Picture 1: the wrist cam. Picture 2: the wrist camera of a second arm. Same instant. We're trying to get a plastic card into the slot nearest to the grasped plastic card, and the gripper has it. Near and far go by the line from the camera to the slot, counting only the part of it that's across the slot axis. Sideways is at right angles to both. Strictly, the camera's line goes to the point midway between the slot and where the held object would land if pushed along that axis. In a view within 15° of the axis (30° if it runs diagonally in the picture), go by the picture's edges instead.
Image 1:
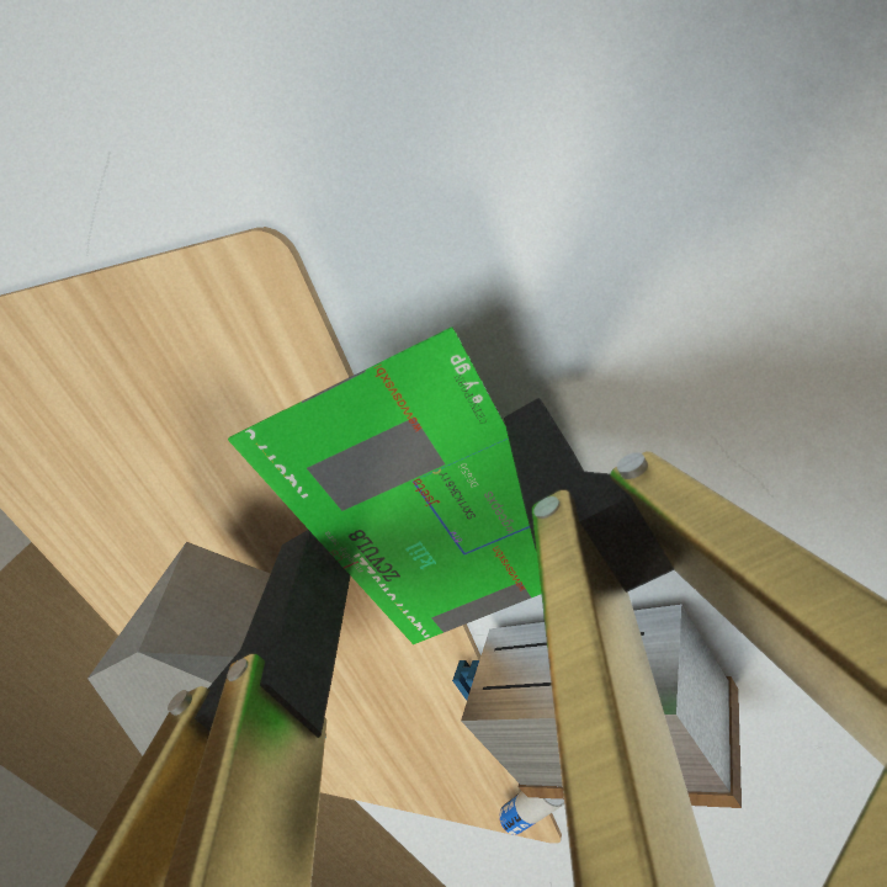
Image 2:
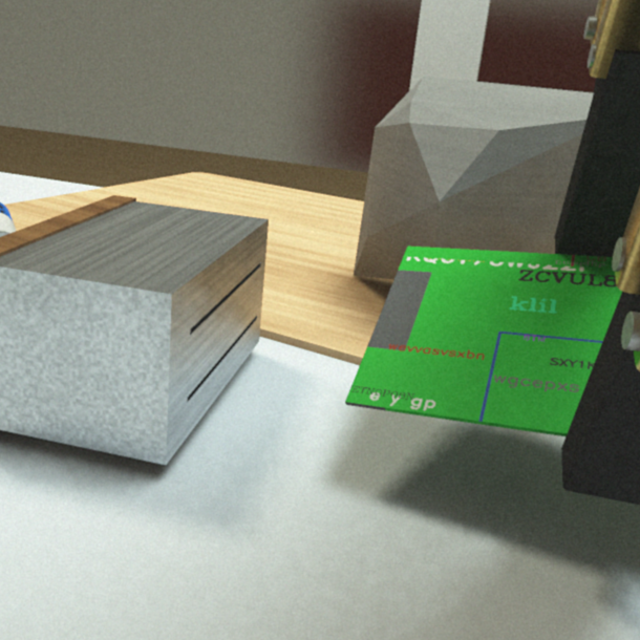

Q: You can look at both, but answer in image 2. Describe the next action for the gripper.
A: Tilt the plastic card's rear end 4 degrees toward the bottom of the picture and 11 degrees away from the viewer, pivoting on its tip. Turn it 23 degrees clockwise, as seen from its rear end. Then guide it straight in.
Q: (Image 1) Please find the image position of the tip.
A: [497, 610]
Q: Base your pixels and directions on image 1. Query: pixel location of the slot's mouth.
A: [555, 683]
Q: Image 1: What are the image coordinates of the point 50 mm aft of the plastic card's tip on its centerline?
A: [416, 497]
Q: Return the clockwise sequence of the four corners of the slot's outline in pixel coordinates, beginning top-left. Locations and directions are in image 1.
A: [485, 686], [636, 676], [636, 680], [484, 689]
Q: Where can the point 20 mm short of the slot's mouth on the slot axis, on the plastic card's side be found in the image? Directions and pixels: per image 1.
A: [523, 643]
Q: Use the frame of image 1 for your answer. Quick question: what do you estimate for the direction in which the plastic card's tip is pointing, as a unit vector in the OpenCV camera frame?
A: [0.44, 0.69, 0.57]
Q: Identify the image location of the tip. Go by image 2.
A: [379, 316]
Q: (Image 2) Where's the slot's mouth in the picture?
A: [230, 293]
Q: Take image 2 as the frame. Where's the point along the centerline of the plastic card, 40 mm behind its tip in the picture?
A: [570, 334]
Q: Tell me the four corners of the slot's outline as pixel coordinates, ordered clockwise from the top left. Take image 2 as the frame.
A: [192, 327], [260, 263], [259, 267], [191, 333]
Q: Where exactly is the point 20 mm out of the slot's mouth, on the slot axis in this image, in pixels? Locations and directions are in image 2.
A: [313, 306]
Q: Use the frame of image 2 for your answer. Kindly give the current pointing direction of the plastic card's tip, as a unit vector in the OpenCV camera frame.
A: [-0.92, -0.09, 0.39]
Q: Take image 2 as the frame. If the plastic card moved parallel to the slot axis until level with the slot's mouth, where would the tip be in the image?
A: [230, 293]
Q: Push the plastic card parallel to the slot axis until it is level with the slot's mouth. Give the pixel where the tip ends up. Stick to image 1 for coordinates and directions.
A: [555, 684]
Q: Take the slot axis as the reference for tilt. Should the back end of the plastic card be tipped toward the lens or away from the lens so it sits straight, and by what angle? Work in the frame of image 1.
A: Away from the lens, 12°
